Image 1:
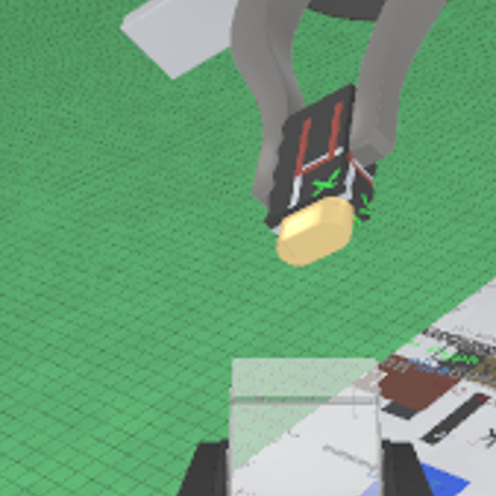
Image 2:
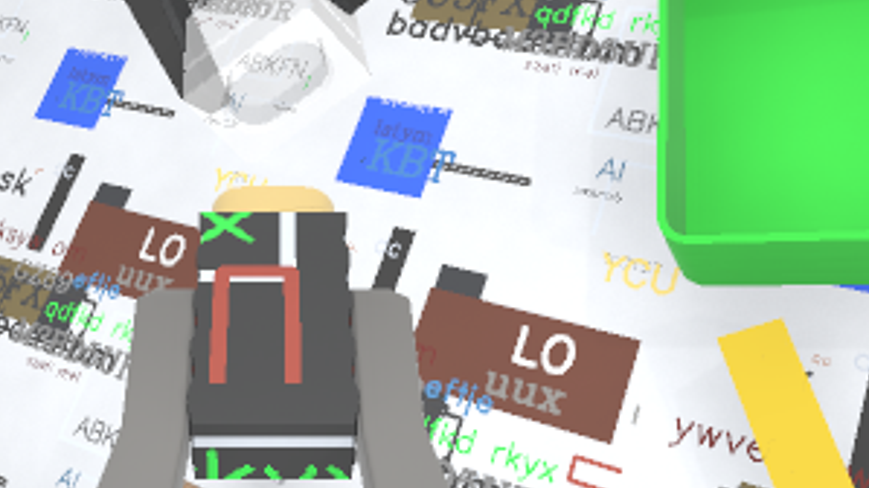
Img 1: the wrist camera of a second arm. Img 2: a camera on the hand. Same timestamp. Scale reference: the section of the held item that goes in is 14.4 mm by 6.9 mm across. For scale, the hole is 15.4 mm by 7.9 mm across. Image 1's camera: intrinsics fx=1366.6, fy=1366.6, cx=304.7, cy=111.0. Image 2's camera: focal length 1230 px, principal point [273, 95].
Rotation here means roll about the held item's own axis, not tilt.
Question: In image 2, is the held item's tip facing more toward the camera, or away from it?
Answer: away
